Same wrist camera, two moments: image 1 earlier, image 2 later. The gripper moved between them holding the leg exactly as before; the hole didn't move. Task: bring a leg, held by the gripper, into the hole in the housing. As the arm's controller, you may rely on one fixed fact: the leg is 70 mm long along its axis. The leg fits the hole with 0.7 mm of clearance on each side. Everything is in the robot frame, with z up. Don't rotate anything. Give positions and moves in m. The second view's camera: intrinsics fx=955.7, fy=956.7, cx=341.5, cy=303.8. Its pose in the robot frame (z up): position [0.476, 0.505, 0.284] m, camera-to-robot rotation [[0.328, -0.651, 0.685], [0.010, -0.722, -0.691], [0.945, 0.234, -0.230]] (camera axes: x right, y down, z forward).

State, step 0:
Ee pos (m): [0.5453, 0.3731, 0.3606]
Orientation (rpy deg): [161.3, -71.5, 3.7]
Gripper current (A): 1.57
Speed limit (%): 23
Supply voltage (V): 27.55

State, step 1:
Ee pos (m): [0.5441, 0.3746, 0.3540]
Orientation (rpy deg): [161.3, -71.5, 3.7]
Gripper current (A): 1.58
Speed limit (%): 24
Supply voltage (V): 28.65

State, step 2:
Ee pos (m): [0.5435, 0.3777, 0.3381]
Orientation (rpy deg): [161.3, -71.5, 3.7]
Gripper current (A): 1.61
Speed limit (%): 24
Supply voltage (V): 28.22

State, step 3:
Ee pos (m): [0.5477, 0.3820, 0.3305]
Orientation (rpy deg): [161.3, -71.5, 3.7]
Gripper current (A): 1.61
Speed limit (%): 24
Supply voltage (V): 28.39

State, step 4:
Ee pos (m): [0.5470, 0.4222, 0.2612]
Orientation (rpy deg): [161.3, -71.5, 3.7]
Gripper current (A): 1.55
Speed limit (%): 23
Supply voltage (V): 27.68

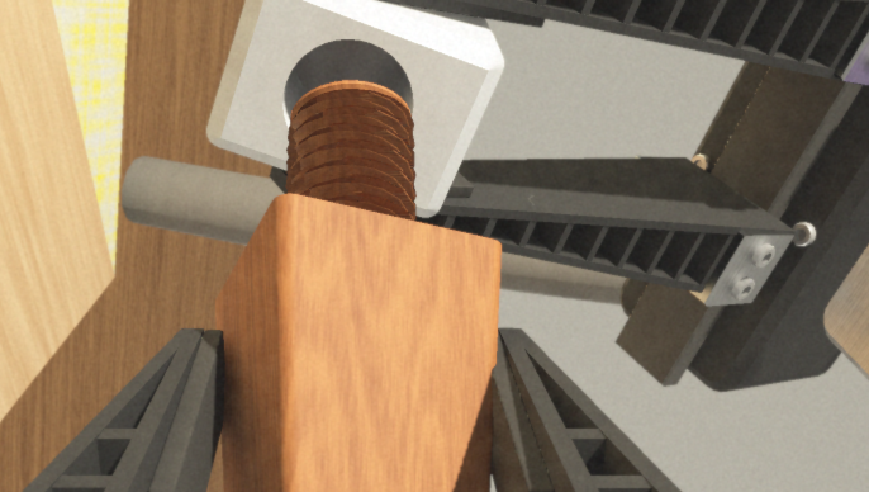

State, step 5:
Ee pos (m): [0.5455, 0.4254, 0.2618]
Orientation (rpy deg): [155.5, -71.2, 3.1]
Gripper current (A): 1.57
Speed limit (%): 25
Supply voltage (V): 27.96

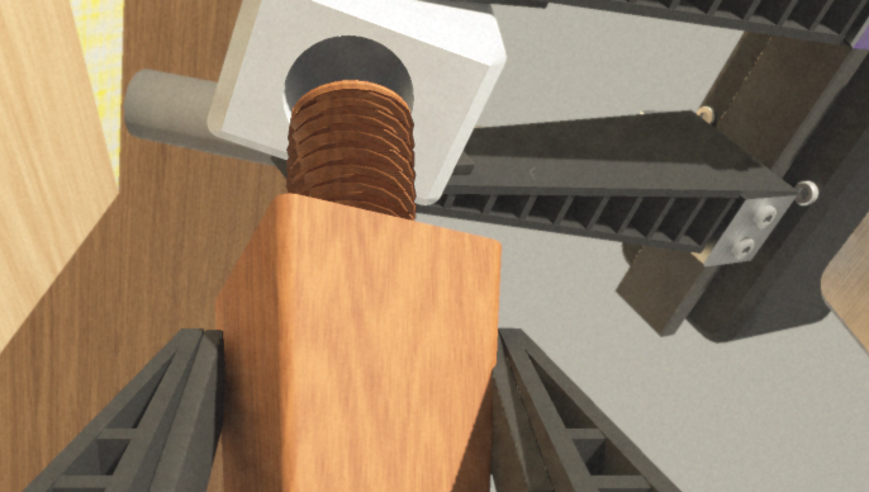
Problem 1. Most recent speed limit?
25%
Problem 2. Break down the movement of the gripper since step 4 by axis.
[-0.0015, 0.0032, 0.0006]
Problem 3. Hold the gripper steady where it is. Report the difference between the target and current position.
[0.0000, 0.0000, 0.0000]
